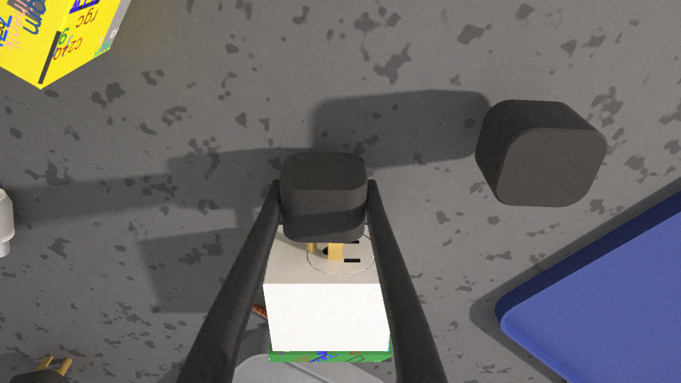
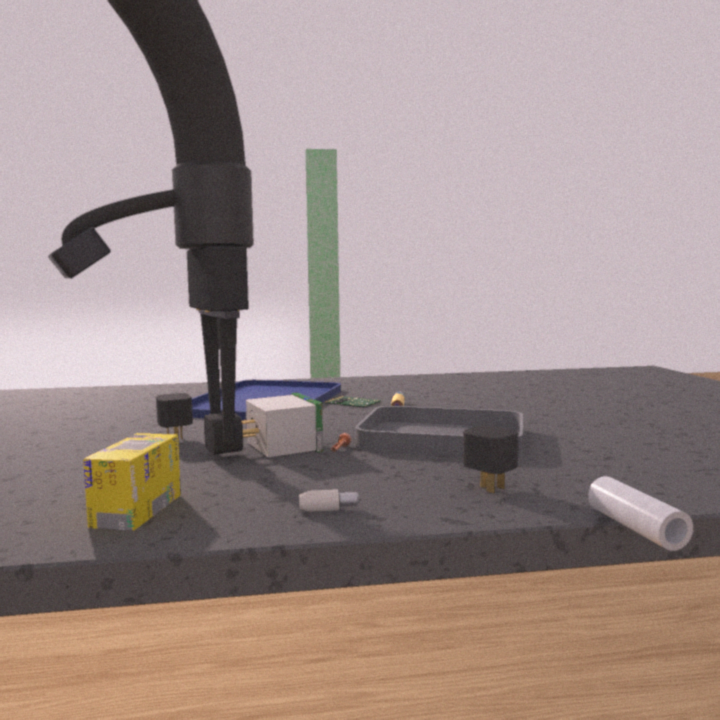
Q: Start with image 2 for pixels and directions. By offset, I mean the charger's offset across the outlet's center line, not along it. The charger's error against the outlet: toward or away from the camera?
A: Toward
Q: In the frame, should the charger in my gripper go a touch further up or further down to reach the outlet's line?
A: up
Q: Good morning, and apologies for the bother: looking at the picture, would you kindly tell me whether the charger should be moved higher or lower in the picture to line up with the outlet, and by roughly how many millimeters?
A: Higher, by 2.3 mm
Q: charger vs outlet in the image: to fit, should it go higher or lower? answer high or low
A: high
